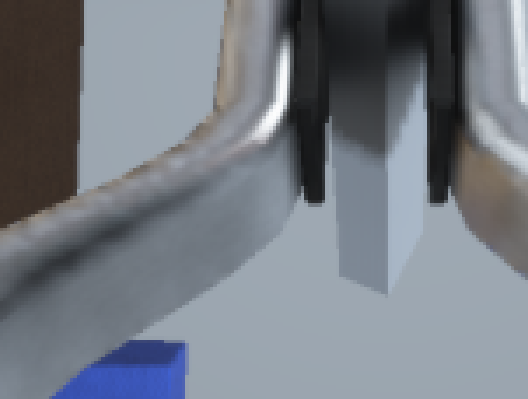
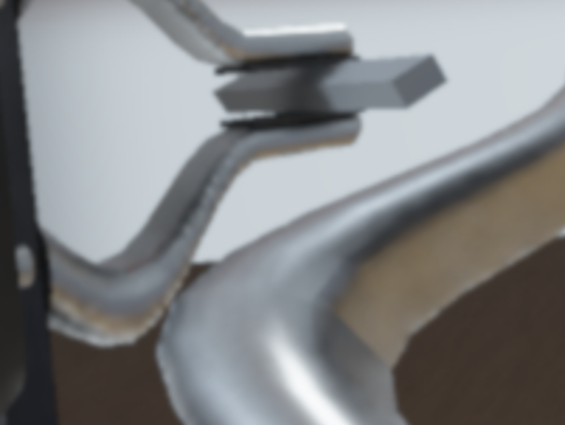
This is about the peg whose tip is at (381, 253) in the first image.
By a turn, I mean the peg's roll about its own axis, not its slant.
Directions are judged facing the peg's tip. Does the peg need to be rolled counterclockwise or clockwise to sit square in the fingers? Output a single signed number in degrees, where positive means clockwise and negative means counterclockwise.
25
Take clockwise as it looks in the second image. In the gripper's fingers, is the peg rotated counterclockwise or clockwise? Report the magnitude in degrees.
25° counterclockwise
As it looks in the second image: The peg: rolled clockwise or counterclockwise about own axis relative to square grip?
Counterclockwise
